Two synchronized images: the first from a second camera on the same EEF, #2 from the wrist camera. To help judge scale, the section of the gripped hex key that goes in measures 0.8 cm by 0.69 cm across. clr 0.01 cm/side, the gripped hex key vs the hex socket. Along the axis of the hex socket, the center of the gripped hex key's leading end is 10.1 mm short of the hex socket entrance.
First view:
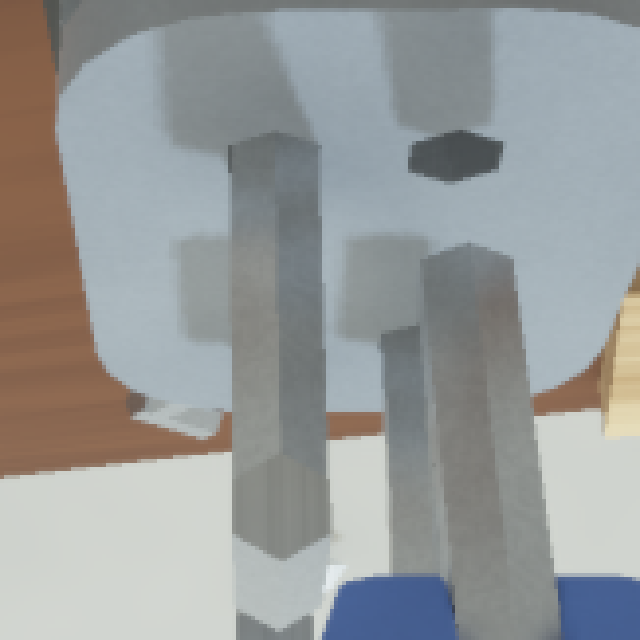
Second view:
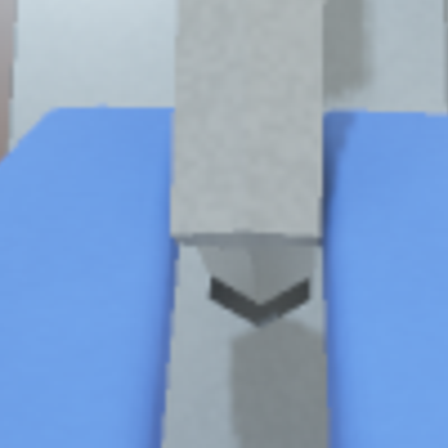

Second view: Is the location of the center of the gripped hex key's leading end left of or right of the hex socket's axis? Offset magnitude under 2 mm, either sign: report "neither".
neither
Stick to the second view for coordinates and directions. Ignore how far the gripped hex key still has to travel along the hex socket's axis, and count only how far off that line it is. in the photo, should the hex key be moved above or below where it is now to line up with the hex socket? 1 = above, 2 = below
1
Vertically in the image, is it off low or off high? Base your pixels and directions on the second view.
Low
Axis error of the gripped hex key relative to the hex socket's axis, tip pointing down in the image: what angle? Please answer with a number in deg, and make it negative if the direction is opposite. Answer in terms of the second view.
-8
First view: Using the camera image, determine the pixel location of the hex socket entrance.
x=455, y=157
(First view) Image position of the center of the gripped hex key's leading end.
x=463, y=269
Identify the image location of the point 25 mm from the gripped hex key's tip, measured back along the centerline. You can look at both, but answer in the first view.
x=497, y=568
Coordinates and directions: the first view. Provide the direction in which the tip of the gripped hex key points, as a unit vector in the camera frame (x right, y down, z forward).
[-0.02, -0.85, 0.53]
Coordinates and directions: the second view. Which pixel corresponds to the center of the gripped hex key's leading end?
x=261, y=243
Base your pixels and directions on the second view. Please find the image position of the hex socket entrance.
x=260, y=270
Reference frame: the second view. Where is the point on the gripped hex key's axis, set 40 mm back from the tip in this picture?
x=248, y=154
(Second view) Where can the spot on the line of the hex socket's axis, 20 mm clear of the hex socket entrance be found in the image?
x=262, y=192
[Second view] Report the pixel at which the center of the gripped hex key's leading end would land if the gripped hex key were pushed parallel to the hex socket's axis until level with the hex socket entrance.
x=261, y=280
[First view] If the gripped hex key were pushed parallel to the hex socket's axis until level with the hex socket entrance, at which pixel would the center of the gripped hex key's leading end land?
x=455, y=152
